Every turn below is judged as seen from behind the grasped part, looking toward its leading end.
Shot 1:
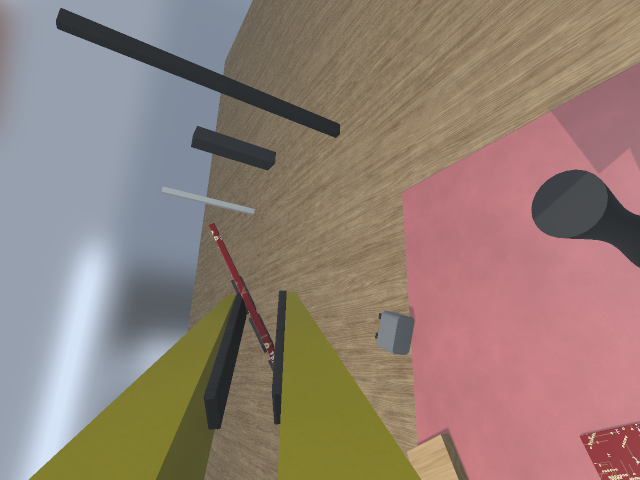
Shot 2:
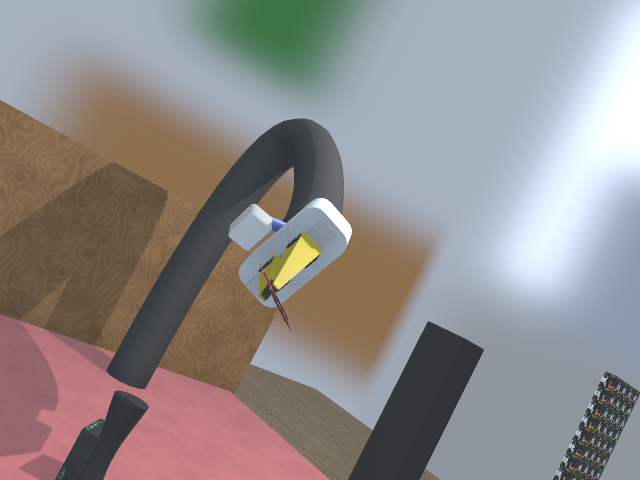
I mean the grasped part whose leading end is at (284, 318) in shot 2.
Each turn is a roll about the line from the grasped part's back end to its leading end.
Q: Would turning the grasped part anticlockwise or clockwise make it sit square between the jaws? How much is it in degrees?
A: 25 degrees clockwise
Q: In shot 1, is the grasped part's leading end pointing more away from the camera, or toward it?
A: Away
